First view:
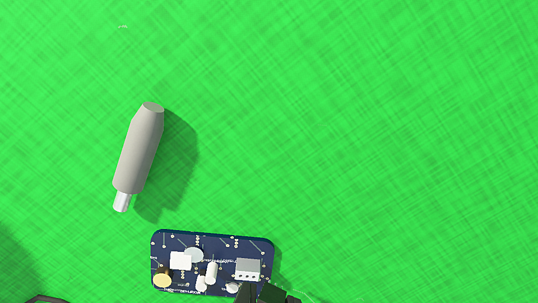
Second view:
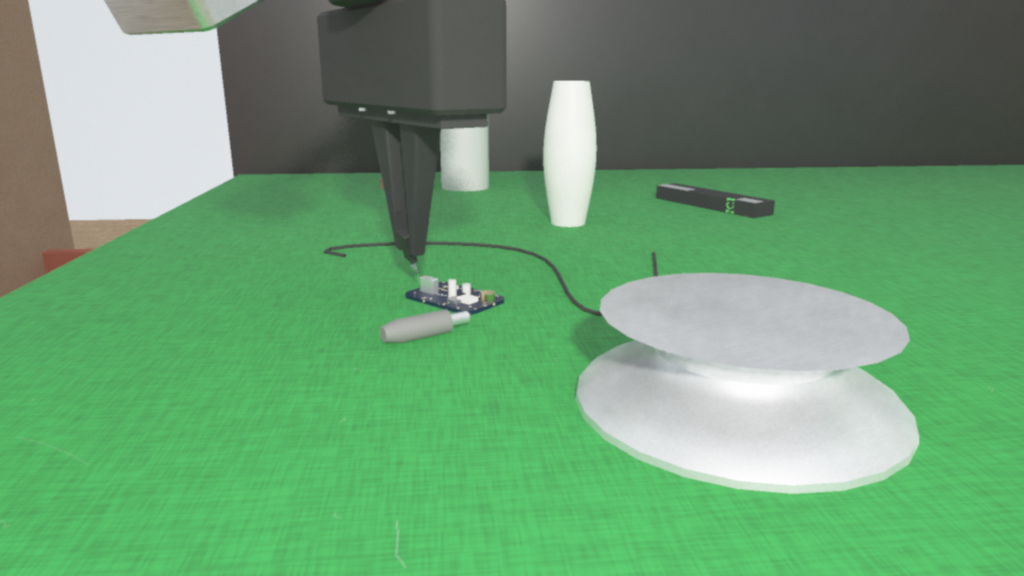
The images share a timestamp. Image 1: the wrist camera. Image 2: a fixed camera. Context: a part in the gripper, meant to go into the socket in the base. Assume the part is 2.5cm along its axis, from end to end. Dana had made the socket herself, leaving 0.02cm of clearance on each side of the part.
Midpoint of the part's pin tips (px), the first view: [275, 284]
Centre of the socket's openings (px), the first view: [247, 276]
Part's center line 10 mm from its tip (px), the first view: [273, 293]
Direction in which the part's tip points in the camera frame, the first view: [0.11, -0.01, 0.99]
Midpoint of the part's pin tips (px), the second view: [414, 269]
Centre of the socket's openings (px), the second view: [429, 277]
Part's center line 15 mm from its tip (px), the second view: [407, 247]
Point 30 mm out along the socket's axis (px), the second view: [427, 221]
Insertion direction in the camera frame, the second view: [0.00, 0.96, 0.29]
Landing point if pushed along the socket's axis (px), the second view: [414, 274]
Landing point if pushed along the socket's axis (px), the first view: [275, 278]
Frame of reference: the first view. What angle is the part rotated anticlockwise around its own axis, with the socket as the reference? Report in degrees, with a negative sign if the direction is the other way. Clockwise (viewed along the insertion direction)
-17
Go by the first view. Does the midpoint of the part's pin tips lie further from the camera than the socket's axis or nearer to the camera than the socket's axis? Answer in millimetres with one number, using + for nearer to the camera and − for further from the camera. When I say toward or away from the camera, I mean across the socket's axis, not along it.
-0.7
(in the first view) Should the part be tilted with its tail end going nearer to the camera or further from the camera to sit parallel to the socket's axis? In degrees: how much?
25° further
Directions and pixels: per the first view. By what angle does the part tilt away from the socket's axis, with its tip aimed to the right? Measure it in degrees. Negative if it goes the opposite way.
7
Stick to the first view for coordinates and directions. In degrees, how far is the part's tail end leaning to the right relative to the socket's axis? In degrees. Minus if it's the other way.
-7
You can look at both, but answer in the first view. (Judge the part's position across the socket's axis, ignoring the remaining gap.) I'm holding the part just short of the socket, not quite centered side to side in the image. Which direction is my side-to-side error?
Rightward.
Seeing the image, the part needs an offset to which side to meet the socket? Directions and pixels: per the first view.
The left
